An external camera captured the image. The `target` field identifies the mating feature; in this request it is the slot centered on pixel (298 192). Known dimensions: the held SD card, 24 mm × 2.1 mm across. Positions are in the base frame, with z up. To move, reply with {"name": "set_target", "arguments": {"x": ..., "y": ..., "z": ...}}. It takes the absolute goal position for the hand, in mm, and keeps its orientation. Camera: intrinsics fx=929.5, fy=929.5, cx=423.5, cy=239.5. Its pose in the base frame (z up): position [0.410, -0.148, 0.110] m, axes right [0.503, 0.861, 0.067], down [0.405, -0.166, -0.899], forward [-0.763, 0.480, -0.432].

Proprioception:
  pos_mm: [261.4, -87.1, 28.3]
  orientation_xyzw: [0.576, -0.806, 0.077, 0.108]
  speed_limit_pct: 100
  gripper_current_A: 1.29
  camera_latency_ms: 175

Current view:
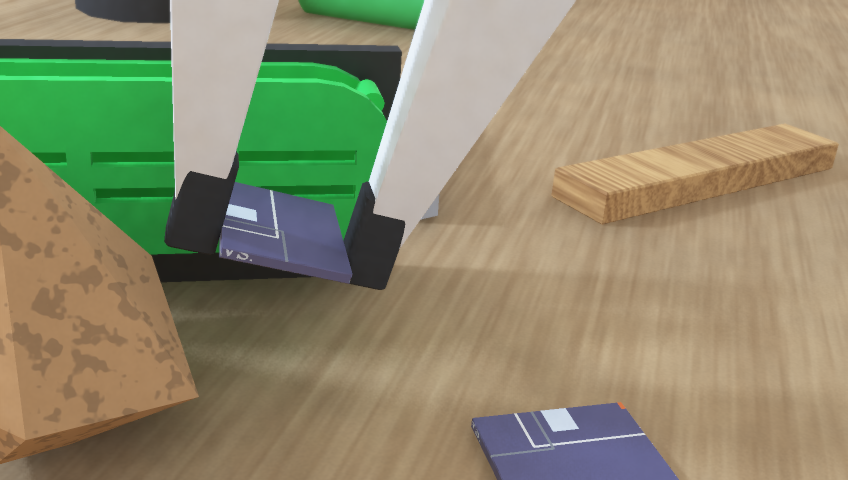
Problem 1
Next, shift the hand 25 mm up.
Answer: {"name": "set_target", "arguments": {"x": 261.4, "y": -87.1, "z": 53.3}}
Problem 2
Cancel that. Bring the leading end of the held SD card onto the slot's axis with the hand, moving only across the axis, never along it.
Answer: {"name": "set_target", "arguments": {"x": 263.0, "y": -82.3, "z": 25.4}}
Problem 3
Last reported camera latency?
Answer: 175 ms
